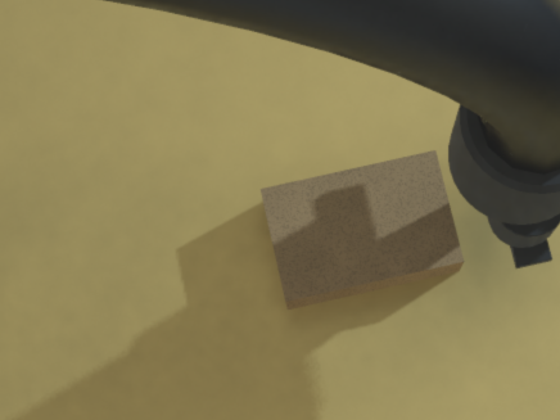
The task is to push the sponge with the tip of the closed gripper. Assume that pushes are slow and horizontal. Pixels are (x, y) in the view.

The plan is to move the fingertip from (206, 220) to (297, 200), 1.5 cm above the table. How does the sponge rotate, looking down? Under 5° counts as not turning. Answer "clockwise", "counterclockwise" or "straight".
clockwise

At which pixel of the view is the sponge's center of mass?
(361, 230)

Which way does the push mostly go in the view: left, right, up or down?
right
